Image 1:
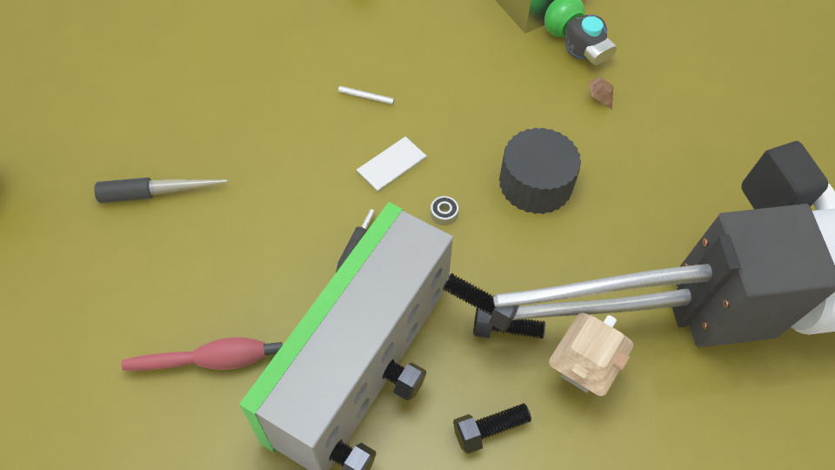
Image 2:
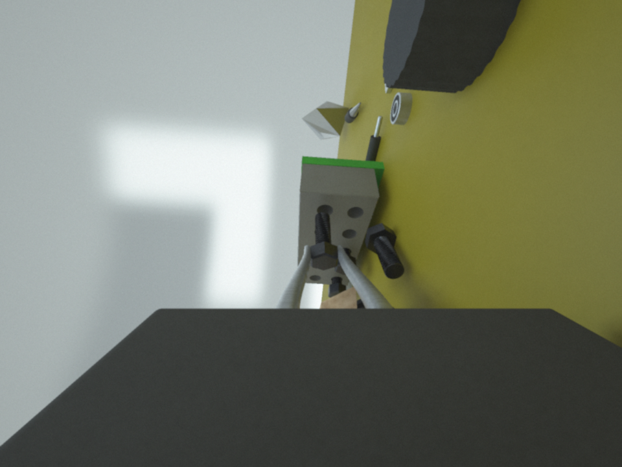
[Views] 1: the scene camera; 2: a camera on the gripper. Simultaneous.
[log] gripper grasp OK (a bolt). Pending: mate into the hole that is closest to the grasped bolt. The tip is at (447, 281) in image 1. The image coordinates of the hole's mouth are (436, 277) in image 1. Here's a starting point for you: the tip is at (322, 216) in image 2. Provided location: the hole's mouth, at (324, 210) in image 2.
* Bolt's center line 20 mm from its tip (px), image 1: (477, 297)
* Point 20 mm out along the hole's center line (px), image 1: (466, 293)
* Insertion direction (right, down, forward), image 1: [-0.86, -0.44, 0.25]
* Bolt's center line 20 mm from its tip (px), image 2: (323, 236)
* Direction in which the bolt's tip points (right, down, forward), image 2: [0.00, -0.77, 0.64]
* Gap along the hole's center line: 7.1 mm
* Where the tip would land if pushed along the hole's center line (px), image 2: (322, 210)
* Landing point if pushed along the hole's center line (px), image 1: (436, 276)
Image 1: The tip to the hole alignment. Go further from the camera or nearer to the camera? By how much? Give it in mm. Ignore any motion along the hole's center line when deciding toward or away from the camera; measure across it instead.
1.8 mm further
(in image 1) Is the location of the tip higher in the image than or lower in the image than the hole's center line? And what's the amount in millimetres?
1.0 mm higher
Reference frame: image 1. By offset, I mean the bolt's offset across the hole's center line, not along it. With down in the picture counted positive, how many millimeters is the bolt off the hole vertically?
-1.0 mm
